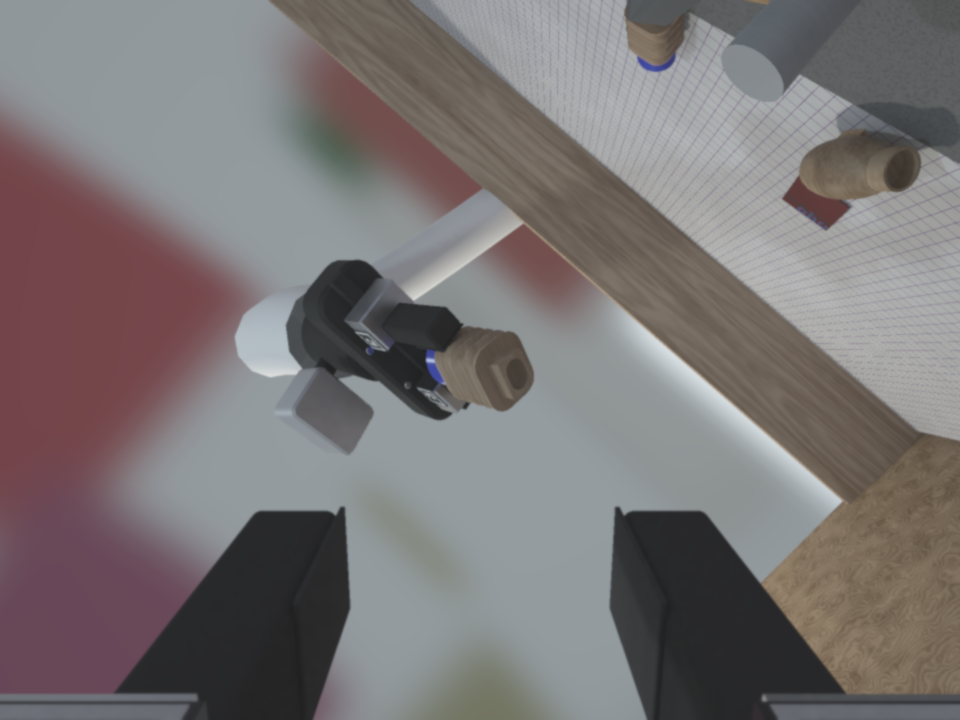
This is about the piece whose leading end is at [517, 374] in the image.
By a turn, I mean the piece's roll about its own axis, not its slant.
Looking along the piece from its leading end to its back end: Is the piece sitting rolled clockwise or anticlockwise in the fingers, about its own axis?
Clockwise
